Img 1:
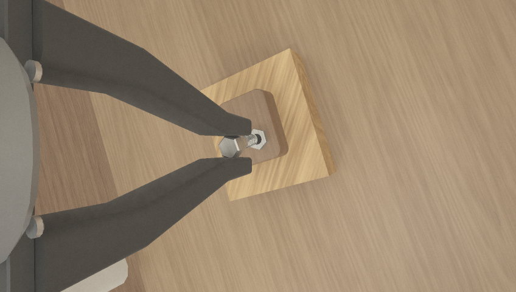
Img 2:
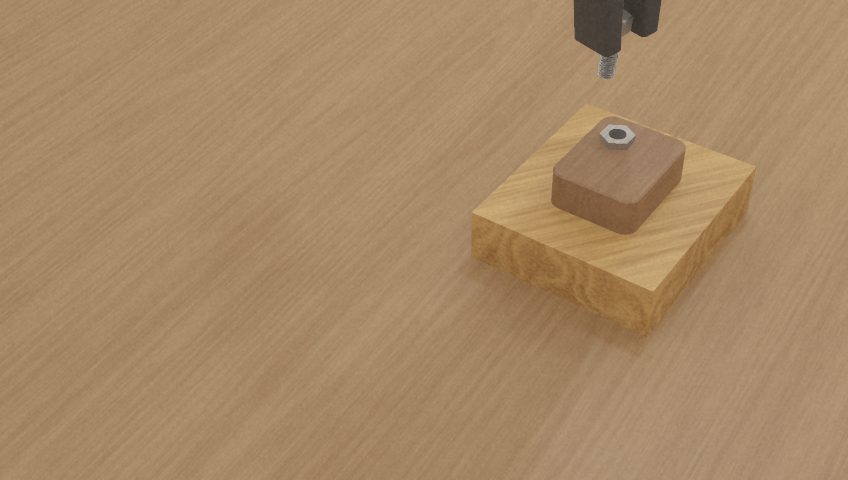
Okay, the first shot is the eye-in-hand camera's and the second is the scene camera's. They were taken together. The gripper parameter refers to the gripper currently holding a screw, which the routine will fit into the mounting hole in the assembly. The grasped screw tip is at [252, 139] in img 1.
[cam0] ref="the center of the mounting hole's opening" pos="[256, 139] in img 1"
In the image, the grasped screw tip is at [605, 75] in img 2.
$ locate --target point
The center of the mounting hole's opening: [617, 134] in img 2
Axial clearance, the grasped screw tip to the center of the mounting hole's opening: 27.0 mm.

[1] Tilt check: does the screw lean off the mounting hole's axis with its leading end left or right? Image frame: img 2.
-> left

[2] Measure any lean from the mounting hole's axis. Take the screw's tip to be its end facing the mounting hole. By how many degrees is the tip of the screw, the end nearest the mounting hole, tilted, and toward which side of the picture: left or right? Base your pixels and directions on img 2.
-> 5.0° to the left

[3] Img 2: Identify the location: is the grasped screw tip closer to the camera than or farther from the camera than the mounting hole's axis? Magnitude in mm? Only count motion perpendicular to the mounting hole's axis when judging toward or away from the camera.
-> farther, 7 mm

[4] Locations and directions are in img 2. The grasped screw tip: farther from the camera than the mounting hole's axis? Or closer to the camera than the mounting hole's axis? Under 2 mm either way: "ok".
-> farther
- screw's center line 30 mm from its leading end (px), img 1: [228, 147]
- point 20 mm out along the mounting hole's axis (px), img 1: [243, 140]
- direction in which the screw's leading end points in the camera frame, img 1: [0.43, -0.17, 0.88]
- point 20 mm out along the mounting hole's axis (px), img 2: [621, 98]
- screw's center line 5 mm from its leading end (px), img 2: [607, 65]
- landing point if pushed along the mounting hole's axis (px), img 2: [600, 123]
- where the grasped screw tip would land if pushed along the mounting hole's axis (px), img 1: [269, 138]
